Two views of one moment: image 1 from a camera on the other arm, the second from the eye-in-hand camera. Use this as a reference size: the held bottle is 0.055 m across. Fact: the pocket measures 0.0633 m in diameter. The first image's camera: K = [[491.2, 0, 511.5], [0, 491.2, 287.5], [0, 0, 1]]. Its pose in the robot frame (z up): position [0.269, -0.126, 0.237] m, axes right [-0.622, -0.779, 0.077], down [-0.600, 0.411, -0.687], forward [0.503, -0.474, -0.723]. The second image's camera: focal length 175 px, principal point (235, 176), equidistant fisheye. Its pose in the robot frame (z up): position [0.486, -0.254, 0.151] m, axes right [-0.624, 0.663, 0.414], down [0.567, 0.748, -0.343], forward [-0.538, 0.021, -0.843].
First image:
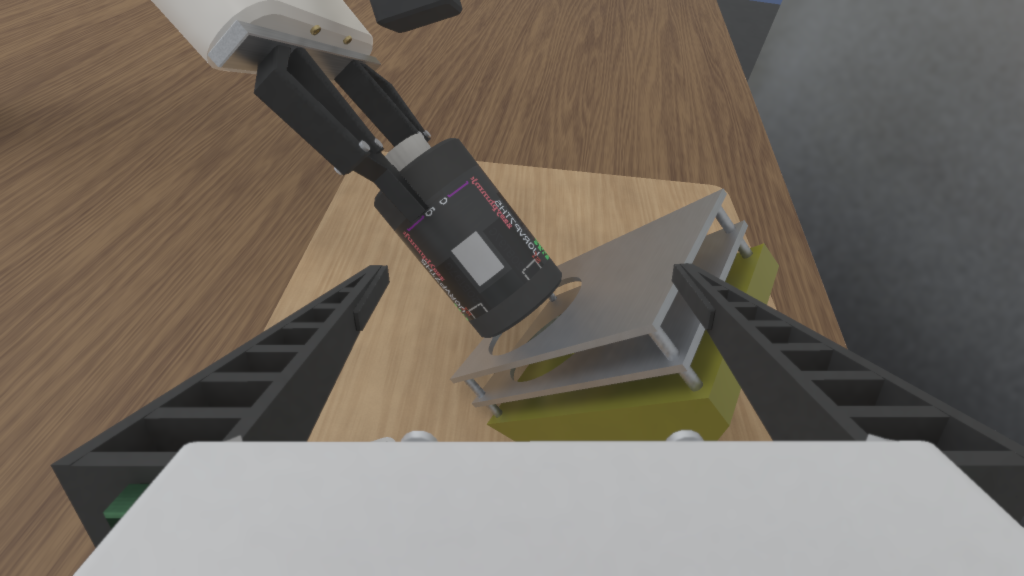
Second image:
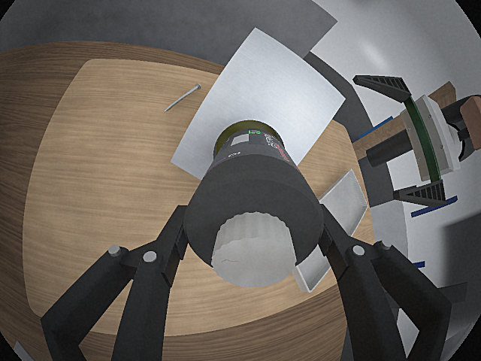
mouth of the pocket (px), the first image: (533, 314)
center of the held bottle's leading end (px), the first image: (523, 306)
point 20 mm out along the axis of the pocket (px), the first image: (510, 286)
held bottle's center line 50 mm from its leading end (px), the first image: (464, 233)
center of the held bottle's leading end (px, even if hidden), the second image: (252, 160)
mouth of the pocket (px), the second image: (249, 156)
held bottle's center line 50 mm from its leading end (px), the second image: (253, 189)
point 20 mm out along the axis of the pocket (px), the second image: (251, 164)
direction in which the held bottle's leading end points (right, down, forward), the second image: [0.08, -0.41, 0.91]
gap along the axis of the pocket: 7.6 mm
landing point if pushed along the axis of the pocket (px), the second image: (251, 158)
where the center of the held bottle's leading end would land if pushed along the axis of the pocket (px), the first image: (531, 317)
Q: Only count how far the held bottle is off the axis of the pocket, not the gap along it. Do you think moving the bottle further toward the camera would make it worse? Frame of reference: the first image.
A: Yes
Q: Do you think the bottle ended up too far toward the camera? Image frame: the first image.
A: Yes
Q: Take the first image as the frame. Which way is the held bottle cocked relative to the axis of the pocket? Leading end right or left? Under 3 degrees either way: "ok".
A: ok
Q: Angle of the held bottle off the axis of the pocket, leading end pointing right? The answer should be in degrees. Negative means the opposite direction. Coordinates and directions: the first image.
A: -1
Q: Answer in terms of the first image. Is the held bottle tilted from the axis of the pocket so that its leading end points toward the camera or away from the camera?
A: toward
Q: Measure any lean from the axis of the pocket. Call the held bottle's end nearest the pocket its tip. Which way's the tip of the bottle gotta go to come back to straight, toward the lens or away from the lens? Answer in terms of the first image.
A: Away
